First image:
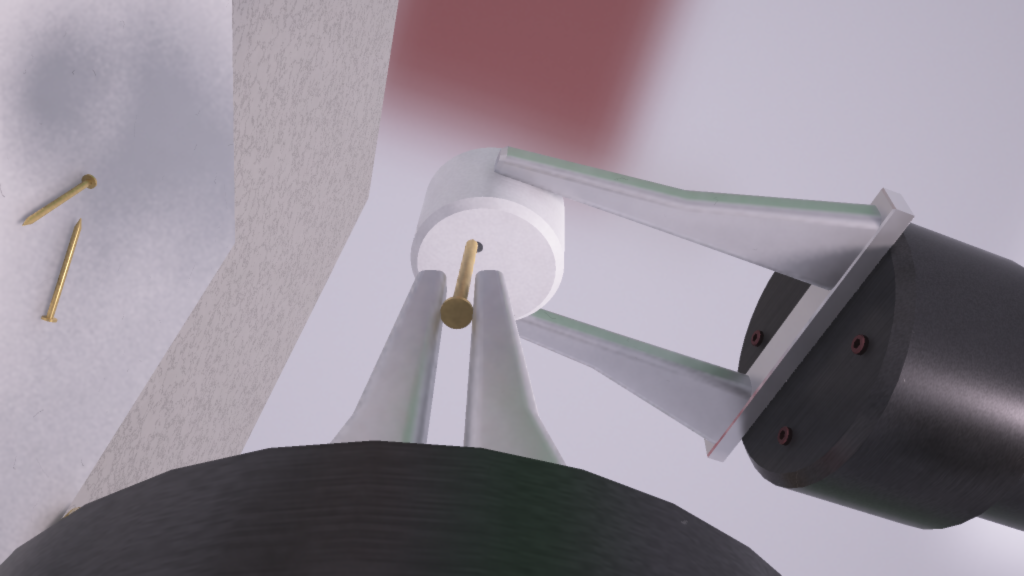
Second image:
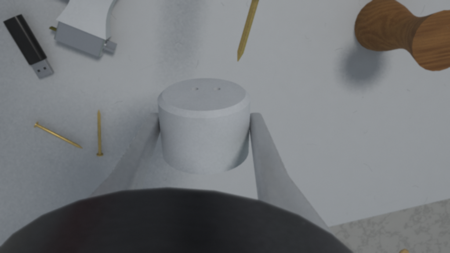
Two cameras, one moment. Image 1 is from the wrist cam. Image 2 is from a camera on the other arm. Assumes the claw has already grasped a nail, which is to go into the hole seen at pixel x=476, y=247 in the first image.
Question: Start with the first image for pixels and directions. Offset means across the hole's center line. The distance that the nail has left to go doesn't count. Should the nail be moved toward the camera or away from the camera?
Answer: away from the camera
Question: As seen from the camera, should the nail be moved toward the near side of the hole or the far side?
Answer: far
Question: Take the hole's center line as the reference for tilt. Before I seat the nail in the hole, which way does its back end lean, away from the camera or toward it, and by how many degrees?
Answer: Toward the camera, by 15.6 degrees.
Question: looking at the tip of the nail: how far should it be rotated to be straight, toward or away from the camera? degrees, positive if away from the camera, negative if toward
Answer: -15.6°
